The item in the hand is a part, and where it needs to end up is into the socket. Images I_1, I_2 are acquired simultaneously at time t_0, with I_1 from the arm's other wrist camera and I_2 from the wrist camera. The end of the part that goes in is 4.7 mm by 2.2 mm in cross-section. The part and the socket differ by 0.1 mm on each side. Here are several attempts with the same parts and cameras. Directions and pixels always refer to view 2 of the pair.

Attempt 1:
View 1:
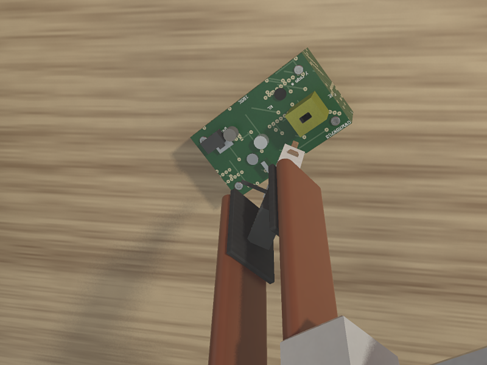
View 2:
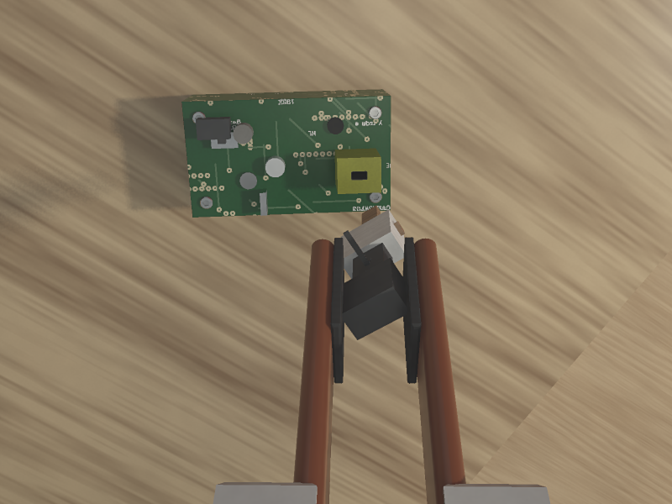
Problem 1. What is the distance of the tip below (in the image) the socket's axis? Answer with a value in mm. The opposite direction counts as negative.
1.1
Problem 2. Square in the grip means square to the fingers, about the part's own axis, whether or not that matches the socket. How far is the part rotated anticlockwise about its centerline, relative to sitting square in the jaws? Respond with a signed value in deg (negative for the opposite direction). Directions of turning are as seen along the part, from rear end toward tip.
31
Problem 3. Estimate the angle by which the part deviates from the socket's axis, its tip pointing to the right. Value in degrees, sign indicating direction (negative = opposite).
5
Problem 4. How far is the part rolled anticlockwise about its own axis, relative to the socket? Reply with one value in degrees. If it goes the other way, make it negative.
31
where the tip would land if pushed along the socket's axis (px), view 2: (358, 179)

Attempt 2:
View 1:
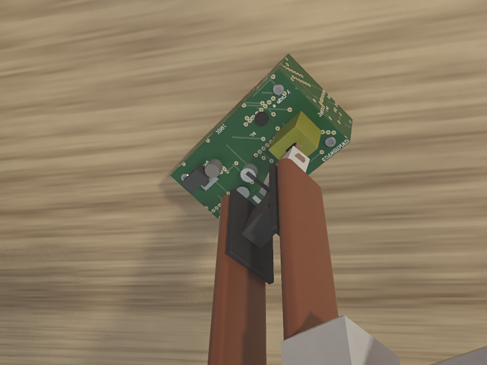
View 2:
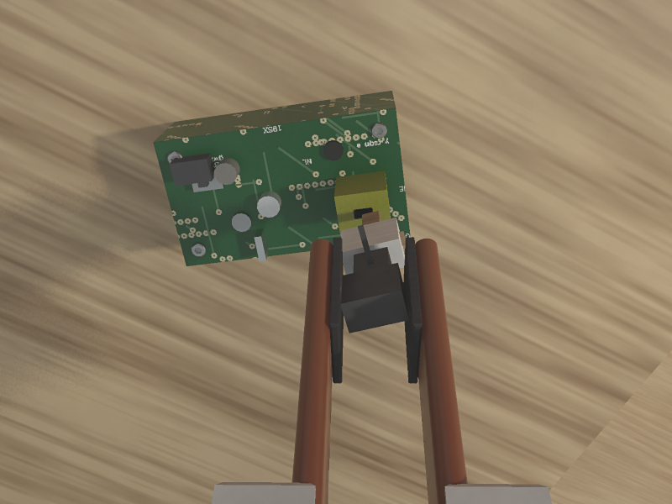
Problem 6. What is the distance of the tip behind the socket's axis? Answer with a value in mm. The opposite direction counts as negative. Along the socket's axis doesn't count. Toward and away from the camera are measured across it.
-0.2
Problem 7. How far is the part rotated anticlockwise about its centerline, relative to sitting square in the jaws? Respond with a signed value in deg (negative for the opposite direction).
14
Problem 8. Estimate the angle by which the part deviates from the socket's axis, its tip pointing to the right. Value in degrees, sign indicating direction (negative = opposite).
0
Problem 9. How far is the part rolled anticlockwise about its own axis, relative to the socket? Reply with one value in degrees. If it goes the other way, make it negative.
7
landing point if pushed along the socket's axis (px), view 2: (371, 212)

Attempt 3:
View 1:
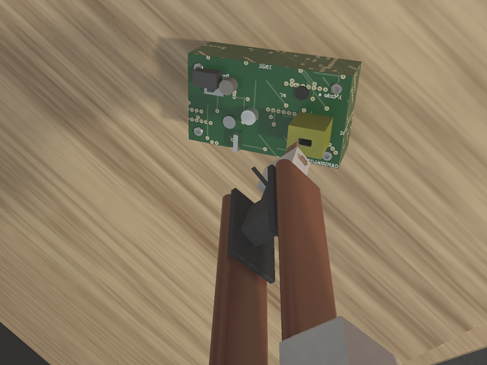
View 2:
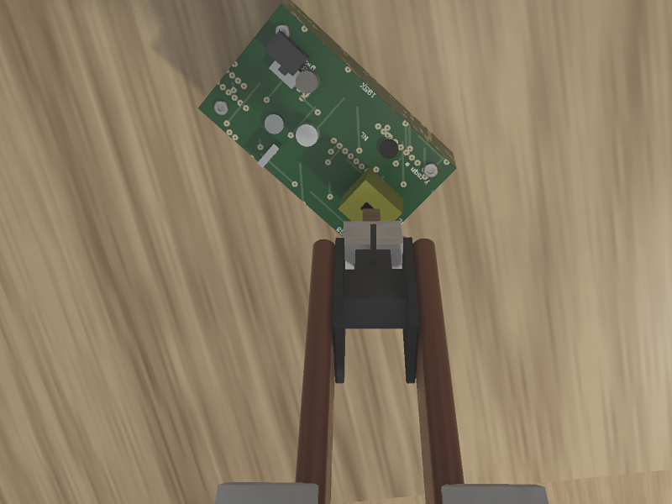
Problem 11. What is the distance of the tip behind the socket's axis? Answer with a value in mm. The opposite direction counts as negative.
-3.5
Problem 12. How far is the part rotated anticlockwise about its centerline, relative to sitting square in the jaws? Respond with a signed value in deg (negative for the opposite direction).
0
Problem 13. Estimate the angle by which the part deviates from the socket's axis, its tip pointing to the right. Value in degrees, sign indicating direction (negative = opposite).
-6
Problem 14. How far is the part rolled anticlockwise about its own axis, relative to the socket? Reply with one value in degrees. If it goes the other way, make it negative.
43
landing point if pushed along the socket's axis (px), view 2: (374, 199)

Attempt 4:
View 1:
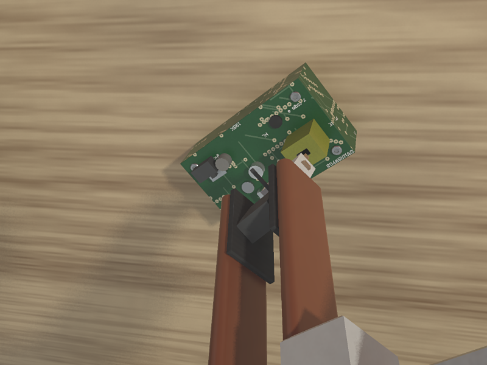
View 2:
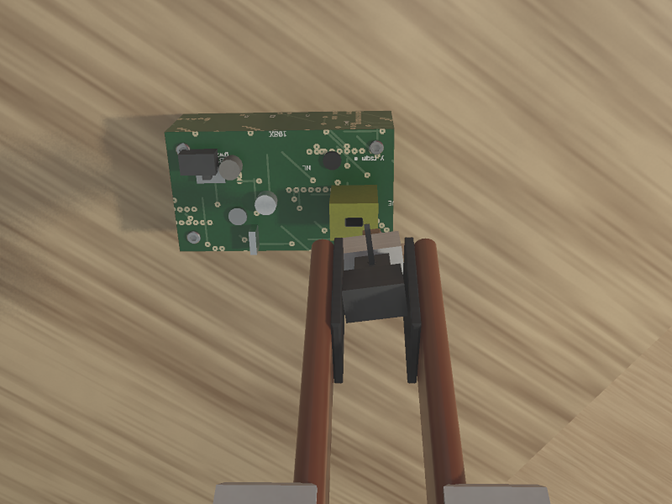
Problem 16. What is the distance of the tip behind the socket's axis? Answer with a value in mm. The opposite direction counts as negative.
-3.5
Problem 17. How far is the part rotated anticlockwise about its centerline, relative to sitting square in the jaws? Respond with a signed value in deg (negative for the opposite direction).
7
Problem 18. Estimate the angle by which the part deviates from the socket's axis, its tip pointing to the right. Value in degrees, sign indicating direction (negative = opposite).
0
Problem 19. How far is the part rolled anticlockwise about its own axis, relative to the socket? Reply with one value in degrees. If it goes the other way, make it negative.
7
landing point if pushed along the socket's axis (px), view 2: (370, 211)

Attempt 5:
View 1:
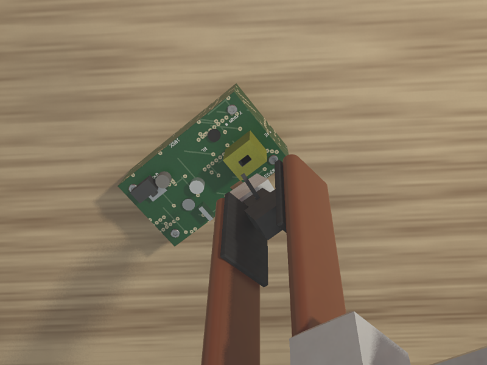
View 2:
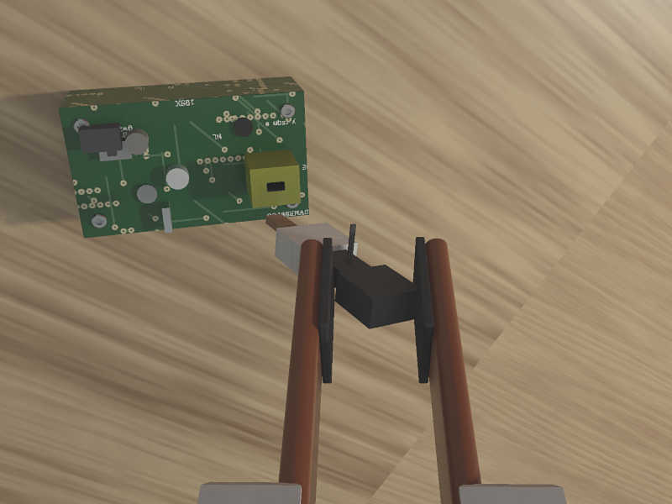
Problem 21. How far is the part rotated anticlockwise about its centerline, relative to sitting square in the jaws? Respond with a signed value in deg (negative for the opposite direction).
-8
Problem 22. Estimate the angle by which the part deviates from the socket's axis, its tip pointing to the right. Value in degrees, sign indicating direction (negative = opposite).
-17
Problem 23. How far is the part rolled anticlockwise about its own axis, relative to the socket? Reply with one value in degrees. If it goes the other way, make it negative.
-7
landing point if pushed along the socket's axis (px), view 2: (262, 190)
